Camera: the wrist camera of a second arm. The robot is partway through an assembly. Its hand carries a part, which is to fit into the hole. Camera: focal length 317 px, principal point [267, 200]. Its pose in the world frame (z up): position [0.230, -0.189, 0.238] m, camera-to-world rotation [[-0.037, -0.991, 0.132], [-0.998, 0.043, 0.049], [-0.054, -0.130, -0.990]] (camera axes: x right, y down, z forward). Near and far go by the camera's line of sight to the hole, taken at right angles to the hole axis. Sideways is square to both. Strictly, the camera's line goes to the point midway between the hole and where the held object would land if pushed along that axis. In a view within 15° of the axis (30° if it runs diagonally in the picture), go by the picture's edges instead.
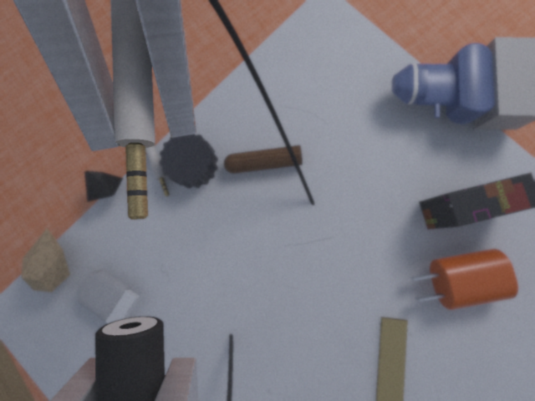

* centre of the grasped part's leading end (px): [138, 219]
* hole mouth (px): [130, 325]
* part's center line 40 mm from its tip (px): [130, 10]
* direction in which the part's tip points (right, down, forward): [0.06, 1.00, -0.07]
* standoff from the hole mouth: 20.0 mm
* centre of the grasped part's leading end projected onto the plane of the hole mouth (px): [140, 330]
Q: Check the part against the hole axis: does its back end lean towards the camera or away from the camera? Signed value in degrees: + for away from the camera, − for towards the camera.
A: 1.9
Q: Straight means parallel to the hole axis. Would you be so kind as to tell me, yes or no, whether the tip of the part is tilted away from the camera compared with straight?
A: No
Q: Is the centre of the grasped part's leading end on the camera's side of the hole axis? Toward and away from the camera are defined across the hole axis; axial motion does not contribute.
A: yes
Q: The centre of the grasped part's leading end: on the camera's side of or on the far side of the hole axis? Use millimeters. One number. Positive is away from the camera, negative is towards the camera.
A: -3.8
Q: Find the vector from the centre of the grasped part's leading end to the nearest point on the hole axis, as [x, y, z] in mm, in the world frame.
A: [0.2, 3.2, -2.7]
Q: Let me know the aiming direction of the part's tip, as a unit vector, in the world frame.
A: [-1.00, -0.02, -0.06]
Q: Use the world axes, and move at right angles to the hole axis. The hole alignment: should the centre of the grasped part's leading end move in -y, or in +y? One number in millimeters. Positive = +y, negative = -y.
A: 3.2
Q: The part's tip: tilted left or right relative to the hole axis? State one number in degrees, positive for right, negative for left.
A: 0.6
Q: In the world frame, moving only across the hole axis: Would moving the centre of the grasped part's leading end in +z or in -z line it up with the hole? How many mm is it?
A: -z, 2.7 mm
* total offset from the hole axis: 4.2 mm
